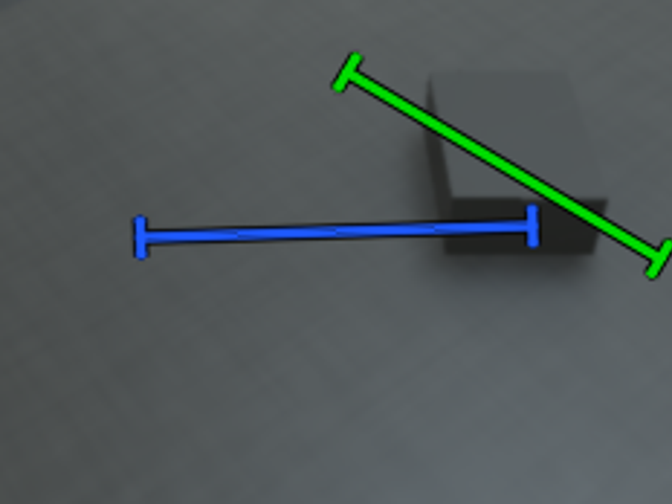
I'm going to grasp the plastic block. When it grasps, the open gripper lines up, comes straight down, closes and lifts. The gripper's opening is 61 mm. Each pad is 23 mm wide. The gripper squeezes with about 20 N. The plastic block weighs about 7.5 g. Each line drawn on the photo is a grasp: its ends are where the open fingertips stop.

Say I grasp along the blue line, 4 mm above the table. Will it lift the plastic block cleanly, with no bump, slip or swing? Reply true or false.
false
